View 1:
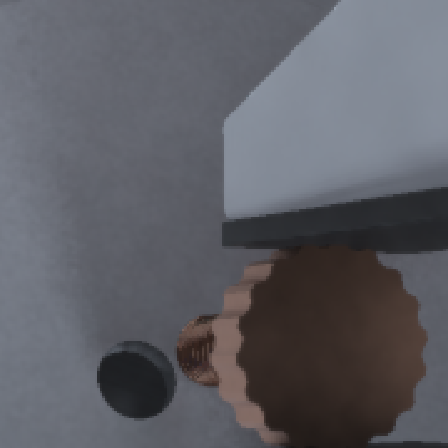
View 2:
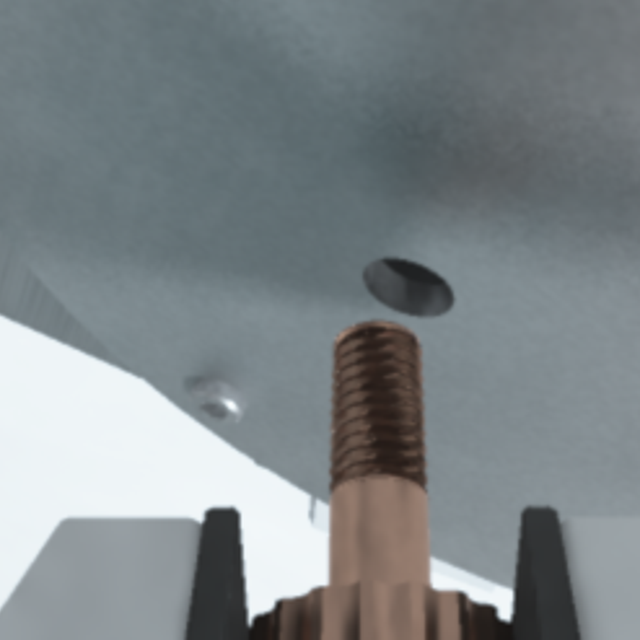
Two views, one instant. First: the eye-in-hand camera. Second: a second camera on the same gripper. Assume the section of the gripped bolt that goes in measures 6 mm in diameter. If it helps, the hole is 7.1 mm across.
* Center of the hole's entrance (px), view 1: (136, 379)
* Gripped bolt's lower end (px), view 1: (207, 350)
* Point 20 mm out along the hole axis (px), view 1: (207, 300)
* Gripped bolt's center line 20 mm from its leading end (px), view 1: (316, 348)
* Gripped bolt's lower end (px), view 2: (377, 344)
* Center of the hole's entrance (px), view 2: (408, 288)
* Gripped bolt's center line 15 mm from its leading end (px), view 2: (379, 579)
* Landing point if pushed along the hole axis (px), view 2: (407, 255)
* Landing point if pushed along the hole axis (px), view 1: (181, 377)
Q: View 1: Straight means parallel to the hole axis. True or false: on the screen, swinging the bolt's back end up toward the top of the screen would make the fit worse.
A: False
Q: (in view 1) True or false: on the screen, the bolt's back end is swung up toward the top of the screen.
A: False
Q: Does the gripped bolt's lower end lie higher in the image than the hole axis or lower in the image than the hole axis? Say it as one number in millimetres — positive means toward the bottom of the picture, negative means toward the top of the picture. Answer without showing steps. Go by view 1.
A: -0.6
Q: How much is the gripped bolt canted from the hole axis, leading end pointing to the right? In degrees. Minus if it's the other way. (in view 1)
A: -5
